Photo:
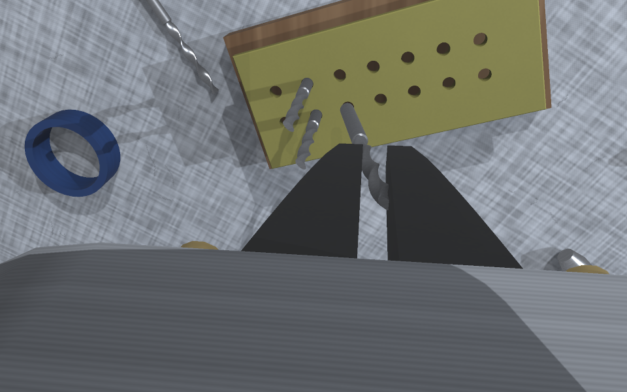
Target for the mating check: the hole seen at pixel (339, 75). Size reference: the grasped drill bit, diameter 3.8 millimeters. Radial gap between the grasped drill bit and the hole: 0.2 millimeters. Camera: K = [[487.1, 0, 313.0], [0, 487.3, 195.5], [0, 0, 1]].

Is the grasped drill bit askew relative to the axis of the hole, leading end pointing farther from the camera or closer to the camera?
Farther

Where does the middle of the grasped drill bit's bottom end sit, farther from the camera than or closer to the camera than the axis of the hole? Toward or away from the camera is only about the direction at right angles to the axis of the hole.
Farther

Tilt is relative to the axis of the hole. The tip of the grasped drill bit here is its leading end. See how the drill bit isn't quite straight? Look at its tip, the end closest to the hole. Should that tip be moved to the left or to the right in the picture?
Right

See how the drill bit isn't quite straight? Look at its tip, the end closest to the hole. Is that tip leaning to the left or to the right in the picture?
Left

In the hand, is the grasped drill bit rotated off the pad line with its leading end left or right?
Left

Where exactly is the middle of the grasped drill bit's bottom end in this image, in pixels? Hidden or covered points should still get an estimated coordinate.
[346, 109]

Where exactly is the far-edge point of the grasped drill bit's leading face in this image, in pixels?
[345, 115]

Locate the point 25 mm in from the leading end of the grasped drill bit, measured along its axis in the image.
[360, 142]

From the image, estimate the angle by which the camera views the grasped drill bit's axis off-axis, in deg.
19.5

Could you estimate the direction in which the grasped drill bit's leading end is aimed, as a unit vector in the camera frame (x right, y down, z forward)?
[-0.07, -0.47, 0.88]

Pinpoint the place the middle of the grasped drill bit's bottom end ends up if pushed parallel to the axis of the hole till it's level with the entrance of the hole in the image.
[351, 79]

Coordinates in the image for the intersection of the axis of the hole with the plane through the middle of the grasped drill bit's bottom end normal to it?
[332, 104]
